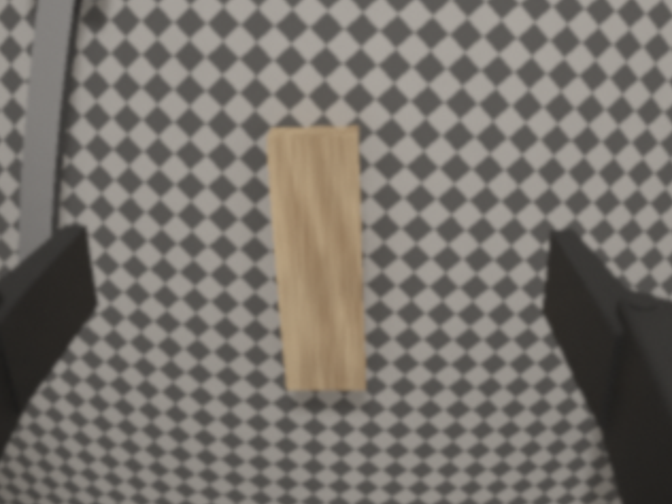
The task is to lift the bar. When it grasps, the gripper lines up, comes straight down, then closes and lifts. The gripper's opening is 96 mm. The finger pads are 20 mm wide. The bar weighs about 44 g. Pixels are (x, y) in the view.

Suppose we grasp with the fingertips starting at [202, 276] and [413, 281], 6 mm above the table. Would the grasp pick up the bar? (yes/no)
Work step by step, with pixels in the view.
Way in: clear.
The fingers overlap it by 10 mm from their tips.
Width at the pads: 36 mm
Once gripped, the pads press on it head-on.
Weight: about 44 g
Center of mass: [320, 267], 8 mm horizontally from the middle of where it's gripped
The pads can hold that.
Answer: yes
